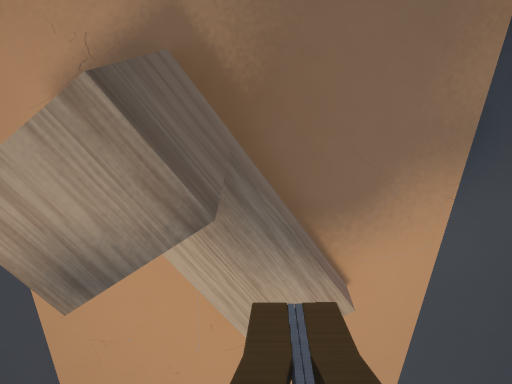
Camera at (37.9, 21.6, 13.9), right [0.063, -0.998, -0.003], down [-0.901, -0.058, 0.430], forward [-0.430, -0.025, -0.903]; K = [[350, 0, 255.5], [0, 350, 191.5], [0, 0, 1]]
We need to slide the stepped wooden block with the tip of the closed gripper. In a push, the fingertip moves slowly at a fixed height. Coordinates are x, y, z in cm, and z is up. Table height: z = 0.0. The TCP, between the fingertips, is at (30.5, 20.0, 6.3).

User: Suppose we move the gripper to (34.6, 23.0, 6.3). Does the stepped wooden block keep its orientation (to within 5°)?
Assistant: No.
